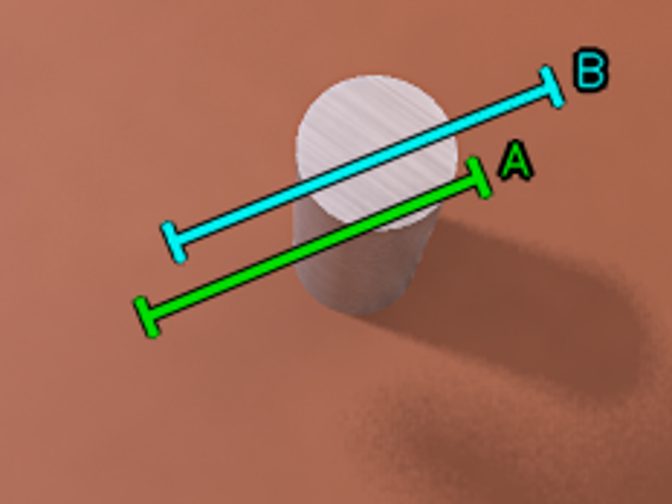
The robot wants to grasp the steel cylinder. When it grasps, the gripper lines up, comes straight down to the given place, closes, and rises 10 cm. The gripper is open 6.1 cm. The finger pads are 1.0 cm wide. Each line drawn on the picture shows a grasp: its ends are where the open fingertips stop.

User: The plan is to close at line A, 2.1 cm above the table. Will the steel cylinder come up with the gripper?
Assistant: Yes.
